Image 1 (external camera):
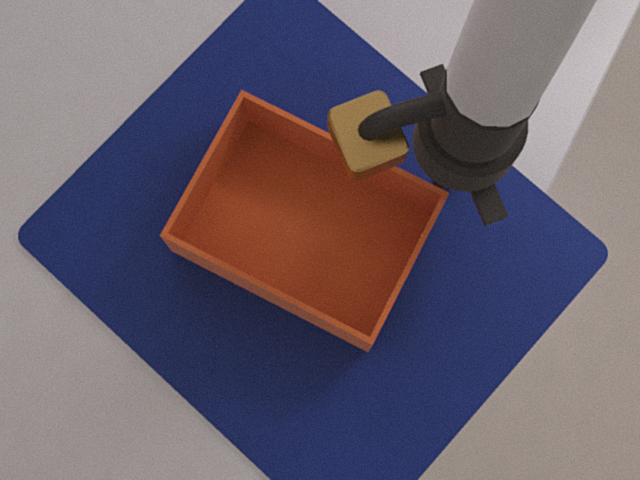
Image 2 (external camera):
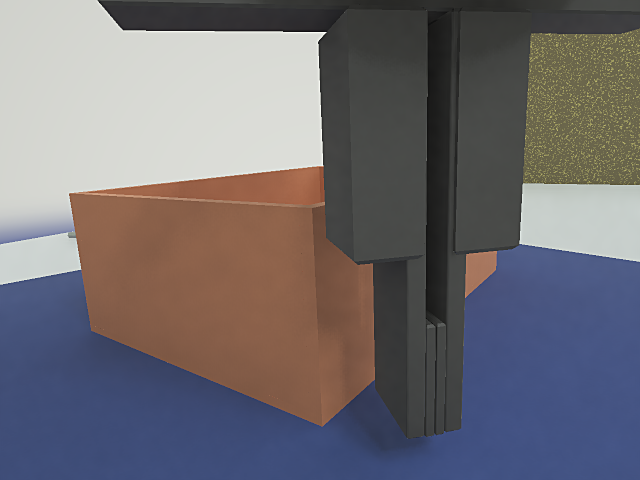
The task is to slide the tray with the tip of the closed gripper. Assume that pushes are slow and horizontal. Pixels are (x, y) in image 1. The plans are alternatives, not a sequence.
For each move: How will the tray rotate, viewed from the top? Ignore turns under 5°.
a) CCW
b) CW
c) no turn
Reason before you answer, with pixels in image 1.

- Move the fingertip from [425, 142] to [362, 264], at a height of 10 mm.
Center of mass: [305, 225]
Looking along the push, its line passes 50 mm left of the center of mass.
Pushing on the left turns it clockwise.
Answer: b

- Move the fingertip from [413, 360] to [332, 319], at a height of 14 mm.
Center of mass: [305, 225]
Looking along the push, its line passes 52 mm left of the center of mass.
Pushing on the left turns it clockwise.
Answer: b

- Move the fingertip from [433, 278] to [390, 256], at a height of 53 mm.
Center of mass: [305, 225]
Looking along the push, its line passes 1 mm right of the center of mass.
That leaves almost no lever to turn it.
Answer: c

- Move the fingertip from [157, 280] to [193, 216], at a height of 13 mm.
Center of mass: [305, 225]
Looking along the push, its line passes 79 mm left of the center of mass.
Pushing on the left turns it clockwise.
Answer: b

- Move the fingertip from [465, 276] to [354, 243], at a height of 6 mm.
Center of mass: [305, 225]
Looking along the push, its line passes 1 mm right of the center of mass.
That leaves almost no lever to turn it.
Answer: c

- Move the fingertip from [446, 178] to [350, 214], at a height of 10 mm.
Center of mass: [305, 225]
Looking along the push, its line passes 2 mm left of the center of mass.
The fingertip meets that side 42° from head-on, so it slides along it, and the force ends up left of the center of mass.
That turns it clockwise.
Answer: b
